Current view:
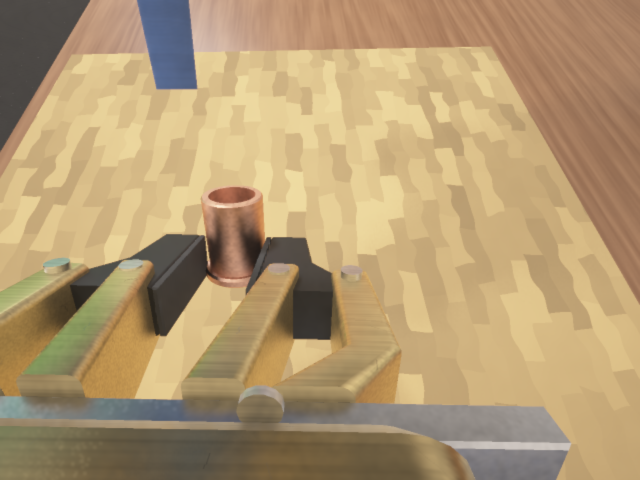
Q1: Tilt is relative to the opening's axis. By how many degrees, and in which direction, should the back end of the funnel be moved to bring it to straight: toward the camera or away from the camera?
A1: 4.2°, toward the camera

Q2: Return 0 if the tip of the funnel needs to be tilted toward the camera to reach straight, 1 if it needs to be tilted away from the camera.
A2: 1

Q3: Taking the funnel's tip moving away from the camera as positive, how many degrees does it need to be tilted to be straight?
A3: 4.2°

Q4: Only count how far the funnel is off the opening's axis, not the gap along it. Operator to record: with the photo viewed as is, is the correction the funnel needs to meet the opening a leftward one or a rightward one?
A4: Rightward

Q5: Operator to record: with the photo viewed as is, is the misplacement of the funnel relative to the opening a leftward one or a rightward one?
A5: Leftward

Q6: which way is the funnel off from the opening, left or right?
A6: left

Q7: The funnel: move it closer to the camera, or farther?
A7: Closer
